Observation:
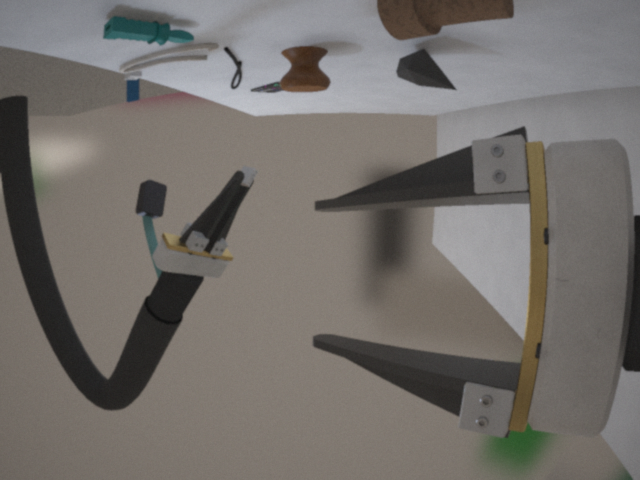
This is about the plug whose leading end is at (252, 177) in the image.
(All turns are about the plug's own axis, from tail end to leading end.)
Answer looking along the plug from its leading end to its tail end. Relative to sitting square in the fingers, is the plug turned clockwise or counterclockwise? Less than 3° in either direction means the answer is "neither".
Clockwise
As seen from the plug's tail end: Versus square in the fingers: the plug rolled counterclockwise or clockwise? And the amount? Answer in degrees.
Counterclockwise, 15°
